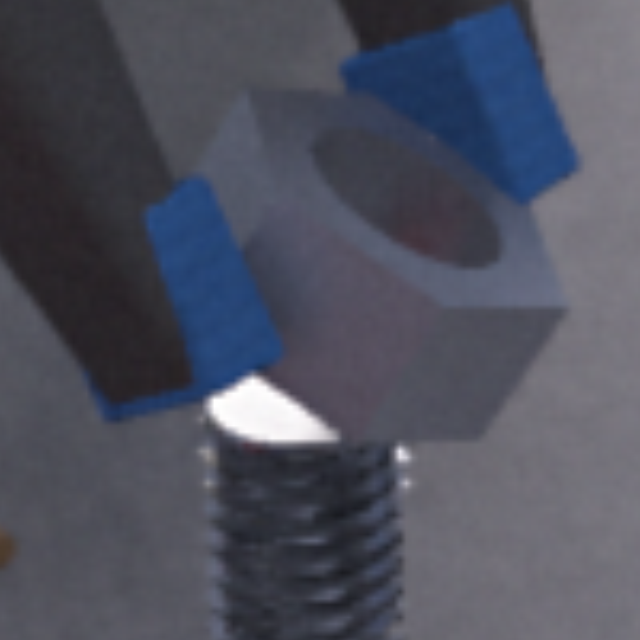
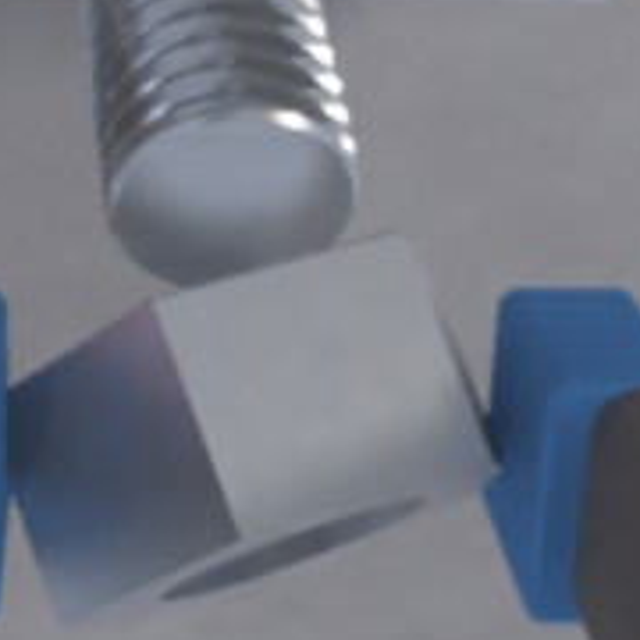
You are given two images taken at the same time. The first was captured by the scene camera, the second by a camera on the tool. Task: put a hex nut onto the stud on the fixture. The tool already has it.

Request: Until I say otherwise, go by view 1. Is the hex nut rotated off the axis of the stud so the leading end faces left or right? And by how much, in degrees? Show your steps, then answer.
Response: Leading end at (318, 334)
10 mm back along its center line: (383, 233)
If it were straight, that would be at (317, 214)
The difference has a component of 66.4 px right
At about 13.23 px/mm, that's 66.4 / 13.23 = 5.0 mm
Its back end leans asin(5.0 / 10) = 30° that way, so its leading end points left
Final answer: left, 30°
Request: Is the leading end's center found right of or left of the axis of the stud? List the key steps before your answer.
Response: Leading end at (318, 334), stud at (304, 401)
Gap along the axis ≈ 7.4 mm
Pushed straight on, it lands at (319, 420)
Its miss has a component of 14.9 px right
Scale that way ≈ 12.93 px/mm
Offset = 14.9 / 12.93 = 1.2 mm
Final answer: right
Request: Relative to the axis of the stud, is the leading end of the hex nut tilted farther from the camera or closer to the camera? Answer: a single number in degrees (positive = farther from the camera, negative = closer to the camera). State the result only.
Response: 5
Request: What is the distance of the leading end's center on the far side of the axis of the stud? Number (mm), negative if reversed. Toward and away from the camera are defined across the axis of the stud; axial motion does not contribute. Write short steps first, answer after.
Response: View 1: leading end at (318, 334), stud at (304, 401)
View 2: leading end at (213, 336), stud at (234, 209)
Let g be the gap along the axis, d the offset away from view 1's camera, and s the offset to the right in view 1
s ≈ 1.2 mm
In view 1 it looks 5.1 mm out along the axis: 0.9 g + 0.44 d = 5.1
In view 2 it looks -2.4 mm across the axis (right is positive): 0.86 d + 0.51 s = -2.4
Solving: g = 7.4 mm, d = -3.5 mm
Final answer: -3.5
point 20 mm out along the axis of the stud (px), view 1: (301, 164)
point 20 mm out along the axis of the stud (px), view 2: (276, 471)
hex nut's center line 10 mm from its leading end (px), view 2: (272, 493)
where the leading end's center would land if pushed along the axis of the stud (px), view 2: (200, 247)
